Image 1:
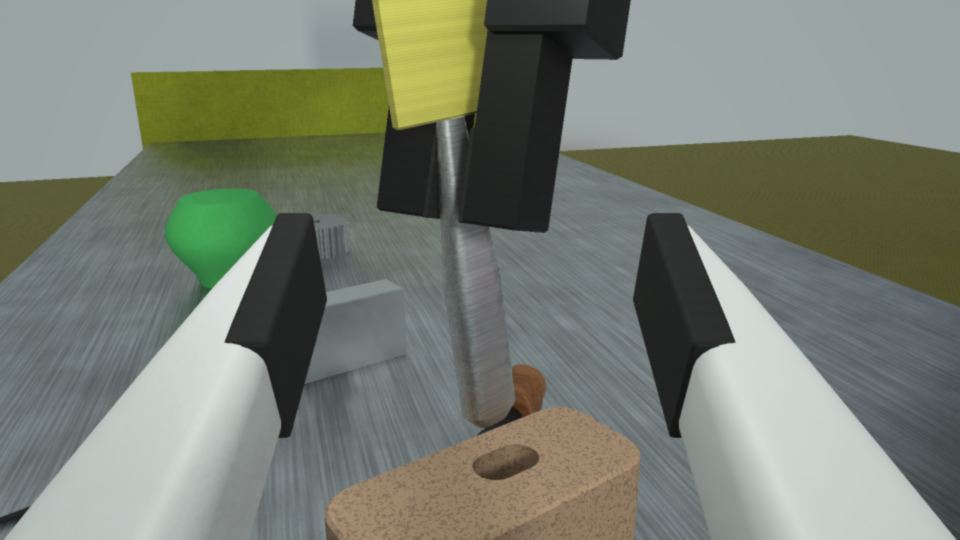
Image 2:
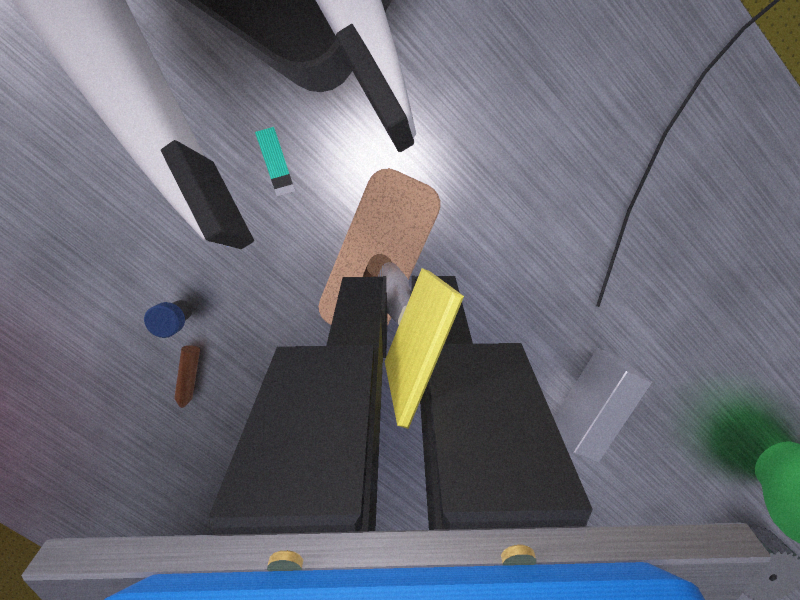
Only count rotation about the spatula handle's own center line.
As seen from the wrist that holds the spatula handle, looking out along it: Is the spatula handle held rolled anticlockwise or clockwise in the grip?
clockwise
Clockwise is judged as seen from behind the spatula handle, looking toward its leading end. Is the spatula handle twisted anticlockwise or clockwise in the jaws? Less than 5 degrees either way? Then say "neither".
clockwise
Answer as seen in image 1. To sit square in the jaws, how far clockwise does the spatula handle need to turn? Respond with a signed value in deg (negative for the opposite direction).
-22
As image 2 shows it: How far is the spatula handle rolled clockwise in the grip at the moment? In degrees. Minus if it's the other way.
22
